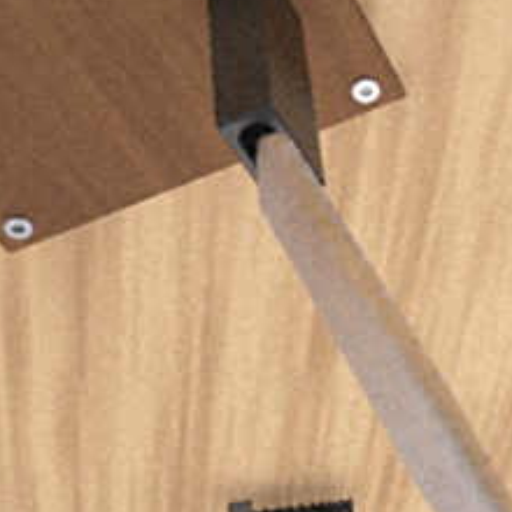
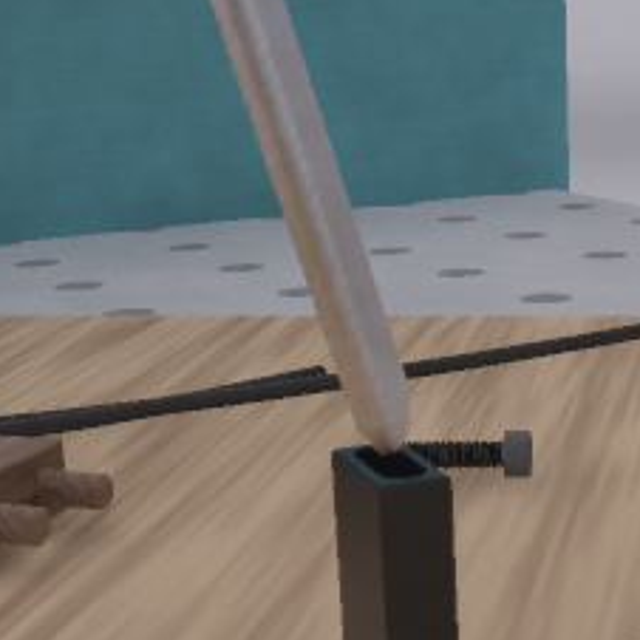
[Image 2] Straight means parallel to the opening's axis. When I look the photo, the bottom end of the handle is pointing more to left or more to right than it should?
right
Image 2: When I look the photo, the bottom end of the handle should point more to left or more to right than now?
left
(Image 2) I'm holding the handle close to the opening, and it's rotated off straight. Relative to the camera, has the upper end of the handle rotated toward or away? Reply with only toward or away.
toward
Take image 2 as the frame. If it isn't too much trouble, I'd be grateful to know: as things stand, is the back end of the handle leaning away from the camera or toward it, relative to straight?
Toward
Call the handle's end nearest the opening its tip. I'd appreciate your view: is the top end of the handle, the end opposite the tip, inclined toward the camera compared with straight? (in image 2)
Yes
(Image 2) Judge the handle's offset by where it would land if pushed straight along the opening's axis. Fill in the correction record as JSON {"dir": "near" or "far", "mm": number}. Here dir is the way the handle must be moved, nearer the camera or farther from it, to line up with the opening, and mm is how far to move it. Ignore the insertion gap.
{"dir": "far", "mm": 2.9}
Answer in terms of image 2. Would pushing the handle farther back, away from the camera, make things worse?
No
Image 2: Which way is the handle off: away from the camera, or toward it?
toward
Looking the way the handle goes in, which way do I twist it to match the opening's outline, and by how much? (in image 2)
Counterclockwise, 32°
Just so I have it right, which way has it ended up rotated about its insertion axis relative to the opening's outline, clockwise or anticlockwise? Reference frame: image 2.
Clockwise
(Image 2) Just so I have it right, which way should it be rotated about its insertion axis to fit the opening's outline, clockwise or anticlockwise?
Anticlockwise
